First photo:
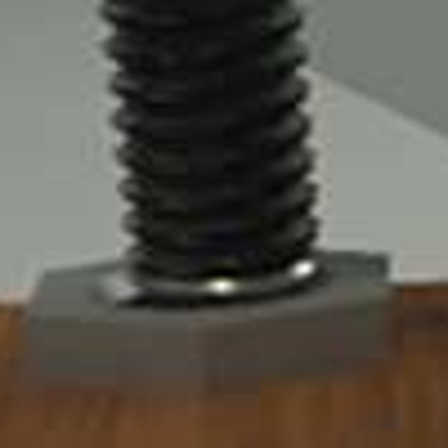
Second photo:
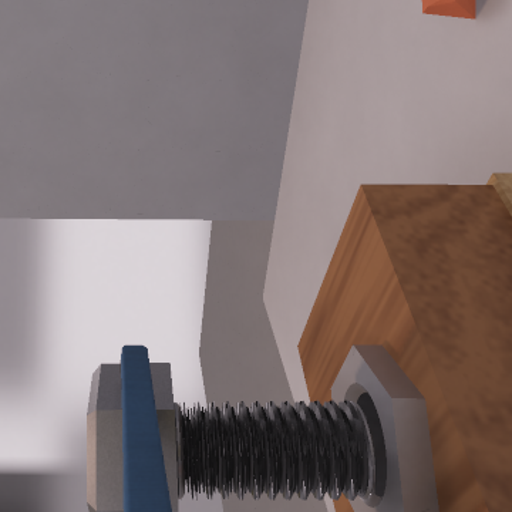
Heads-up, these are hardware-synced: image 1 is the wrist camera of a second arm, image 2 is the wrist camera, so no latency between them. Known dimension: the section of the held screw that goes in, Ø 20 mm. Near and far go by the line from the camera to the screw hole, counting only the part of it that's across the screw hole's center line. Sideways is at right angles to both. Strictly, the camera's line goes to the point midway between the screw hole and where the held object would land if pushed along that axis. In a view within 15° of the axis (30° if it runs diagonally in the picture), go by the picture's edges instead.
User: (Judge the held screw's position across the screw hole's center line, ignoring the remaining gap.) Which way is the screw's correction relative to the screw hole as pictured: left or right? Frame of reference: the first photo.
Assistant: Left
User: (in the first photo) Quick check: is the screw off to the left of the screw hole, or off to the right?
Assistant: It's off to the right.
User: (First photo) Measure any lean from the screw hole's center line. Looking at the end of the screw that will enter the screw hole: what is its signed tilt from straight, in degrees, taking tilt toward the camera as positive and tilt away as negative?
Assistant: -3°
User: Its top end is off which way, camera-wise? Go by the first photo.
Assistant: Toward the camera.
